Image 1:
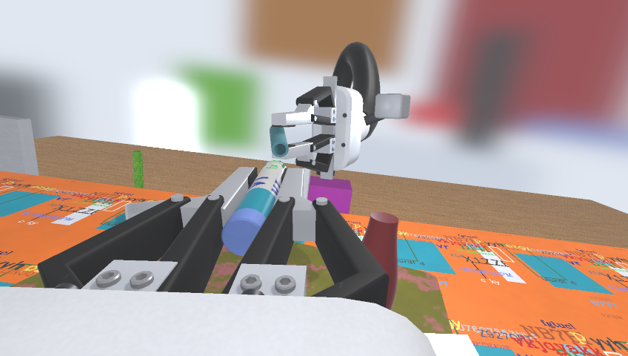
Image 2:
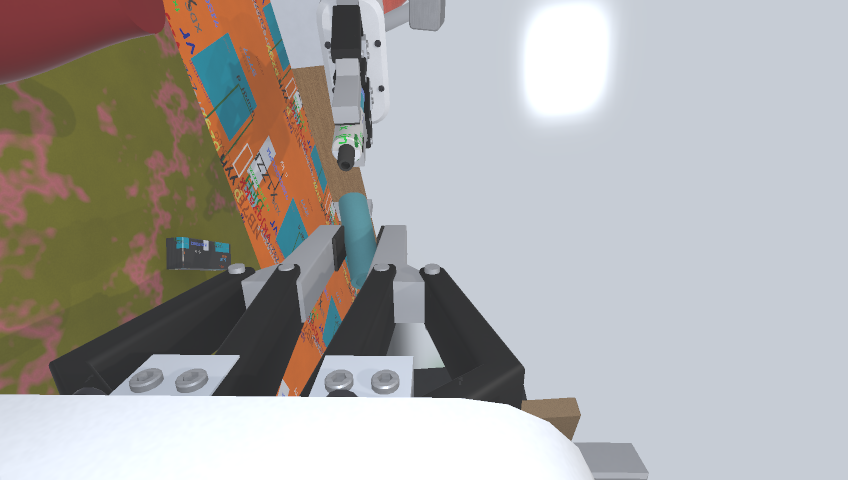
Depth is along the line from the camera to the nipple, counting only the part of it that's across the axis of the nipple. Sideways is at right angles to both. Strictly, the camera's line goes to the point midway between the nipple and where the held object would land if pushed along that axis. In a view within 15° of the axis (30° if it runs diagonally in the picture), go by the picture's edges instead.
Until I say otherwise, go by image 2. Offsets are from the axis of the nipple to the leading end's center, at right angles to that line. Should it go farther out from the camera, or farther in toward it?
Farther in toward the camera, 2.0 mm.
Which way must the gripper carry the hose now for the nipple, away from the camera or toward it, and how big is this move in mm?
Toward the camera, 2.0 mm.
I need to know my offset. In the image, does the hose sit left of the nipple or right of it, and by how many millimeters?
Right of it, 4.7 mm
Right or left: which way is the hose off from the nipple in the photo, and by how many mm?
Right, 4.7 mm
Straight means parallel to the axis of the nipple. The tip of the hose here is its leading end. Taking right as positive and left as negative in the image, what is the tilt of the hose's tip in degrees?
-11°
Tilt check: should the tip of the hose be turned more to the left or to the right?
right
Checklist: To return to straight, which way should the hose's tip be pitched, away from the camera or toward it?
The tip should be pitched 10° away from the camera.
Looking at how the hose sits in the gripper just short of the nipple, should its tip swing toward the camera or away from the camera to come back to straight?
Its tip should swing 10° away from the camera.
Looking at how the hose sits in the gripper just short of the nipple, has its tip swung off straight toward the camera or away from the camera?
Its tip has swung 10° toward the camera.
